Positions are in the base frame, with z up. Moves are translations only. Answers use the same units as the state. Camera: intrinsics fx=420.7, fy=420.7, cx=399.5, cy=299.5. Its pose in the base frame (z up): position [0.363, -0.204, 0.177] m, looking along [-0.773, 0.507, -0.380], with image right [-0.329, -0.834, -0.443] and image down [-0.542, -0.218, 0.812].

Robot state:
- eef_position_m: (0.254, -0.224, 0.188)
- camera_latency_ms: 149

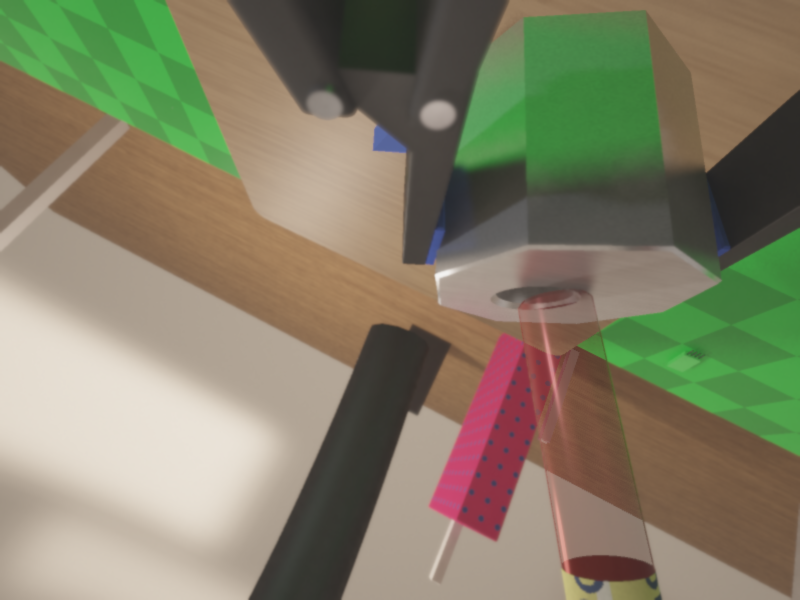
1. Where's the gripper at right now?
(0.254, -0.224, 0.188)

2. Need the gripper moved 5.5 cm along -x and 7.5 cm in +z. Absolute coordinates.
(0.199, -0.224, 0.263)

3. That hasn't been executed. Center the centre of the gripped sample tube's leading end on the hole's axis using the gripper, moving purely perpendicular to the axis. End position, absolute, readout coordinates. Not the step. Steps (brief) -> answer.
Now at (0.254, -0.224, 0.188)
Move by (-0.003, 0.005, 0.001)
x: 0.254 - 0.003 = 0.251
y: -0.224 + 0.005 = -0.219
z: 0.188 + 0.001 = 0.189
Answer: (0.251, -0.219, 0.189)
